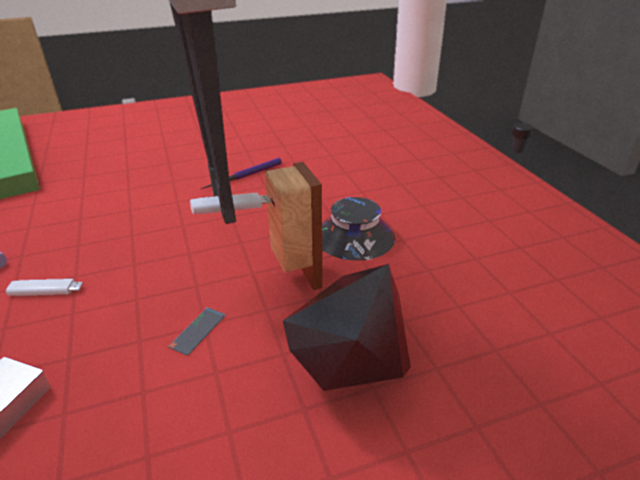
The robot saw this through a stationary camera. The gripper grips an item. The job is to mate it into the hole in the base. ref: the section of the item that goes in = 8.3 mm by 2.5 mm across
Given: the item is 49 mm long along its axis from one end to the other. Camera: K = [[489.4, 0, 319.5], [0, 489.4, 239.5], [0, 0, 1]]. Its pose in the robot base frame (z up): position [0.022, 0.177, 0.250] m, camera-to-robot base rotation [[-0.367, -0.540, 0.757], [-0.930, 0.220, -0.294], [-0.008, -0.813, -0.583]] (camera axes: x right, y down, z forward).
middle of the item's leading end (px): [269, 198]
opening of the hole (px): [273, 202]
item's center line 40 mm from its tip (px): [206, 205]
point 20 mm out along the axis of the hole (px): [242, 209]
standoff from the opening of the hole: 1.2 mm
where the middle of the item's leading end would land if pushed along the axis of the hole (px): [271, 198]

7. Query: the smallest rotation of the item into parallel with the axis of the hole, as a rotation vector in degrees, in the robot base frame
[-6, 0, 0]

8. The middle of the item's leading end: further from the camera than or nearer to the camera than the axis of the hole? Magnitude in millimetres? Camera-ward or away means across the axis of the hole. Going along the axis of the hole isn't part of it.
Can't tell exactly from this view: somewhere between 7.0 mm nearer and 5.0 mm further. A closer look or another angle would help.

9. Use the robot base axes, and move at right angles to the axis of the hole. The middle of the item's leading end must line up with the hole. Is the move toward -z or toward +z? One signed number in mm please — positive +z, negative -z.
-1.4

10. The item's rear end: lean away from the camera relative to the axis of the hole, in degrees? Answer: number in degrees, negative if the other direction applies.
-3.5

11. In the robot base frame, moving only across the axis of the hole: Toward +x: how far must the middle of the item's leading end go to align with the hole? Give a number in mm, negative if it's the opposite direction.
-3.0

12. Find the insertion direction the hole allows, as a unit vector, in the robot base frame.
[0.00, -1.00, 0.00]

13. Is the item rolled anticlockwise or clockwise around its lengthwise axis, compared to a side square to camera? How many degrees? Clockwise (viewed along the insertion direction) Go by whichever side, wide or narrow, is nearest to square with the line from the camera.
Unclear from this view: probably between 39.0° clockwise and 3.0° clockwise. A closer look or another angle would help.

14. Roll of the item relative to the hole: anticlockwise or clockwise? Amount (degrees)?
Hard to tell from this view: somewhere between 22.0° clockwise and 14.0° anticlockwise. A closer look or another angle would help.

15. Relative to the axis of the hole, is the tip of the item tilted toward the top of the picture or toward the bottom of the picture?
down

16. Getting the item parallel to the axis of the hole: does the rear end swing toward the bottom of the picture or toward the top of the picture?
down
